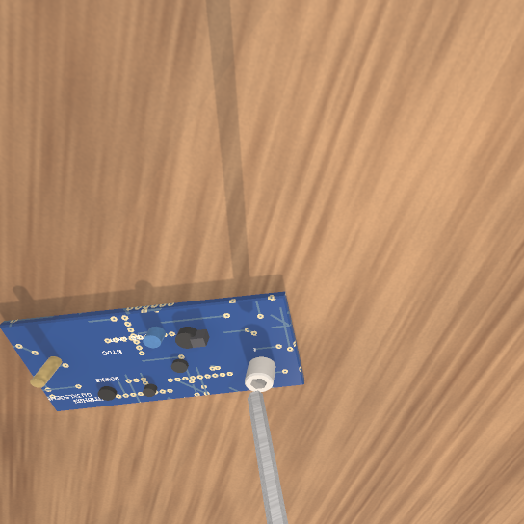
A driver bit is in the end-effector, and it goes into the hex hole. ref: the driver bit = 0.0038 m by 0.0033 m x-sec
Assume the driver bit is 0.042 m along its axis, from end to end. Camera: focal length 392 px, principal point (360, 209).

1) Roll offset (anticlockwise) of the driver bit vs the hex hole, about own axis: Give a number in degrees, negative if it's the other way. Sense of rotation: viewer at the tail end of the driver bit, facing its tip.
-7.0
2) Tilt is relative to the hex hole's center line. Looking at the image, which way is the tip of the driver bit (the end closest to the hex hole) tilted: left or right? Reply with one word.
left
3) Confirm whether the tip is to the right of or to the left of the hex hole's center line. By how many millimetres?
0.3 mm left
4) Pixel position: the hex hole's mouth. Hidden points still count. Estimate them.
(258, 383)
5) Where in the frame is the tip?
(254, 395)
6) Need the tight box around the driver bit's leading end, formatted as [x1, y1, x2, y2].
[247, 390, 262, 400]
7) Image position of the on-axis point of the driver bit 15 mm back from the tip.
(264, 451)
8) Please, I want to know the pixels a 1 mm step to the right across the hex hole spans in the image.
3.9
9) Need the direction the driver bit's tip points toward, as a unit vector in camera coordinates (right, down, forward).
[-0.37, -0.44, 0.82]
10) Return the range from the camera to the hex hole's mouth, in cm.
11.6 cm
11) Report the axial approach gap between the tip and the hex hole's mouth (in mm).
3.8
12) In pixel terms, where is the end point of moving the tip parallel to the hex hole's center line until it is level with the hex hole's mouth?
(257, 382)
